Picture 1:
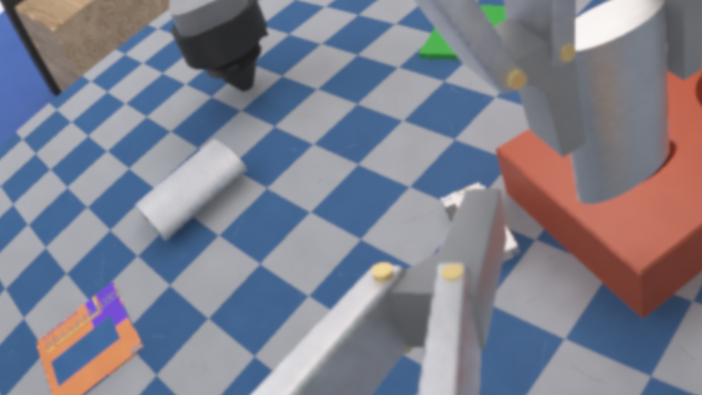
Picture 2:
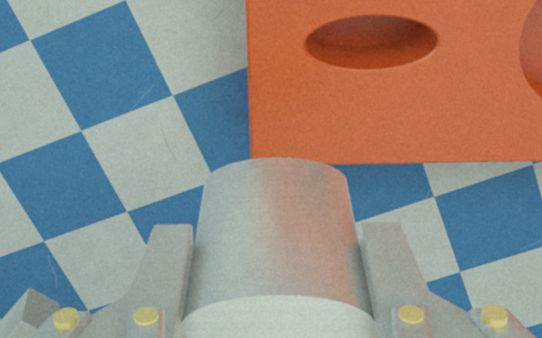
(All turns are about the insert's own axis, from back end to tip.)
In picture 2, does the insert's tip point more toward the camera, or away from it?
away

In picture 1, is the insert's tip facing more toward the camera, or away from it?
away
